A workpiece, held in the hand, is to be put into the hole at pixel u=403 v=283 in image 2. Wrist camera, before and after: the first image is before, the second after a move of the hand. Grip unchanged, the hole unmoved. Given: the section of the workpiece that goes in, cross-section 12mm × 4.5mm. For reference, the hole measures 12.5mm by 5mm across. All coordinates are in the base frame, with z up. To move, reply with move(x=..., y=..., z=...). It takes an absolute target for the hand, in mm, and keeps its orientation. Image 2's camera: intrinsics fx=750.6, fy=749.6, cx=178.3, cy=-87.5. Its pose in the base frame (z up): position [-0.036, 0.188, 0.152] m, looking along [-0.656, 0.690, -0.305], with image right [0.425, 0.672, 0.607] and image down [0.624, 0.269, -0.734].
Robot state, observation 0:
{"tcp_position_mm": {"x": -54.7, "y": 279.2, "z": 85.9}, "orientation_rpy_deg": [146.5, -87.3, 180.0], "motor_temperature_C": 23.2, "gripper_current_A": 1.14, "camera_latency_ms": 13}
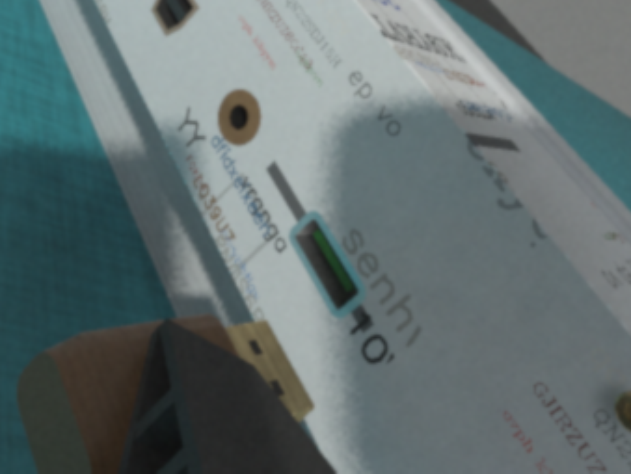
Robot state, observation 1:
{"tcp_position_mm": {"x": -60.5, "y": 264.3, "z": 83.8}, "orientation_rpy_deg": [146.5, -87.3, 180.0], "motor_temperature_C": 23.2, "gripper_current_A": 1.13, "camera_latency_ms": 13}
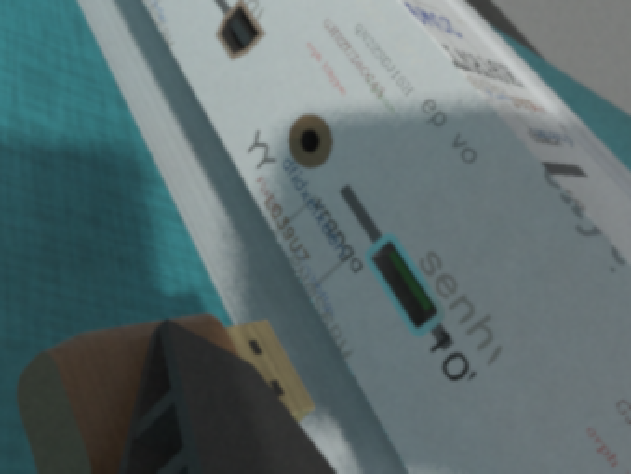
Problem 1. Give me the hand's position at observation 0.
{"x": -54.7, "y": 279.2, "z": 85.9}
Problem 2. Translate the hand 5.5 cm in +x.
move(x=-5.5, y=264.3, z=83.8)
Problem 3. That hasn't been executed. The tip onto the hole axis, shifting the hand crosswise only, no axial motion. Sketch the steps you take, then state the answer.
Now at {"x": -60.5, "y": 264.3, "z": 83.8}
Move by {"x": -4.8, "y": 0.0, "z": 8.9}
x: -60.5 - 4.8 = -65.3
y: 264.3 + 0.0 = 264.3
z: 83.8 + 8.9 = 92.7
=> move(x=-65.3, y=264.3, z=92.7)
